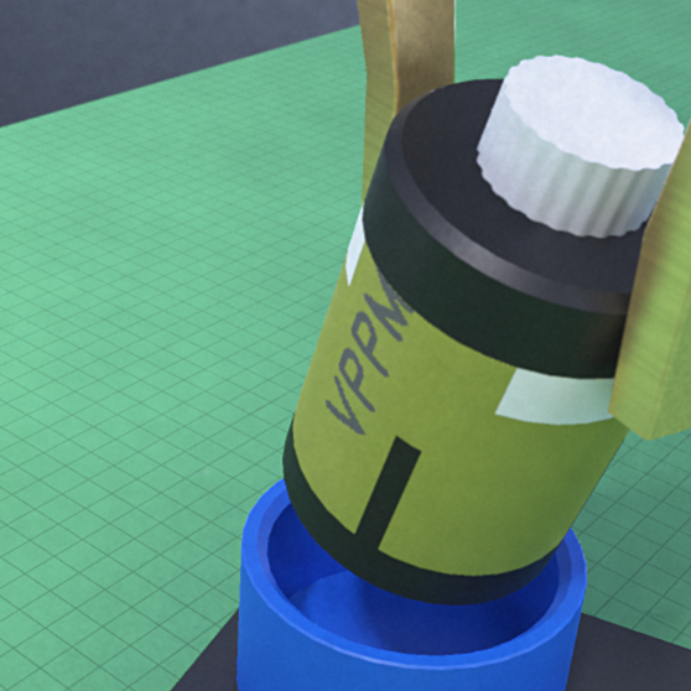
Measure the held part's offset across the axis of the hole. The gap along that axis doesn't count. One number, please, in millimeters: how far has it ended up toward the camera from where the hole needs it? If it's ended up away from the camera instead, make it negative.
+0.8 mm

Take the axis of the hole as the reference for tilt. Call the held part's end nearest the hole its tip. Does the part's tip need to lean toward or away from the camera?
It needs to lean toward the camera.

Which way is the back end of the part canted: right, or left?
It's canted right.
